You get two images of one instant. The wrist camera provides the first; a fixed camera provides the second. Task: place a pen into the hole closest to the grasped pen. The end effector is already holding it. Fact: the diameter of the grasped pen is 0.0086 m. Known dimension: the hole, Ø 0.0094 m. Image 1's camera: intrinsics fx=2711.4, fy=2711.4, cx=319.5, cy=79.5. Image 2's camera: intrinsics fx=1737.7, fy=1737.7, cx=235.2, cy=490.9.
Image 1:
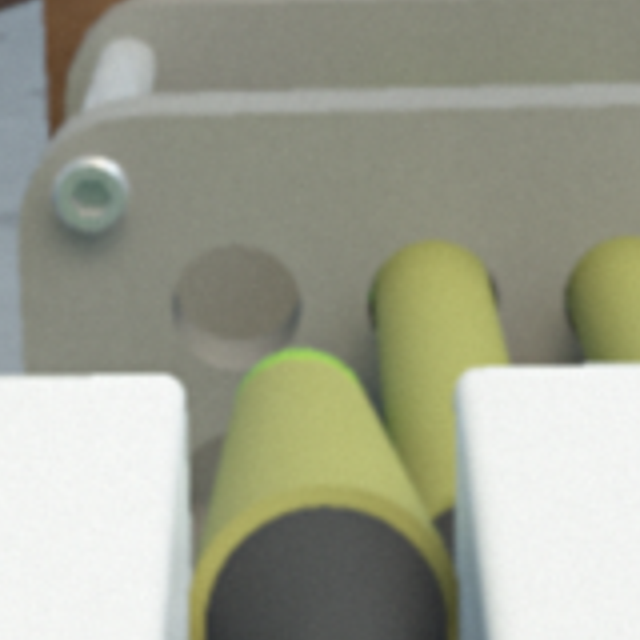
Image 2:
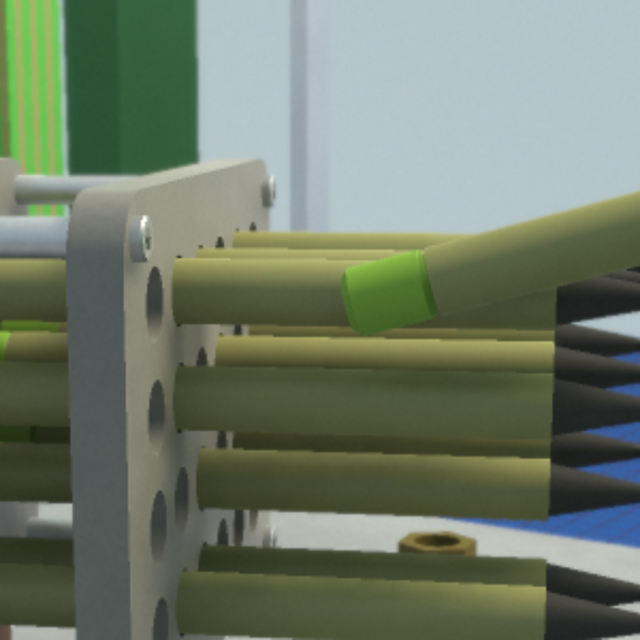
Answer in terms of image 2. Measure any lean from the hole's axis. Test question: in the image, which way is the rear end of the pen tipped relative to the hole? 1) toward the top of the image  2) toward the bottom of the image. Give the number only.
1
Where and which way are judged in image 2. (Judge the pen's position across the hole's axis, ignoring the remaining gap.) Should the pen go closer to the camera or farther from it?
Closer
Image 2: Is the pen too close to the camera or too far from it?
Too far
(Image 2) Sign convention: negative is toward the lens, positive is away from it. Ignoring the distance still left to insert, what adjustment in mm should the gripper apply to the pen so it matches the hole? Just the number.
-4.4
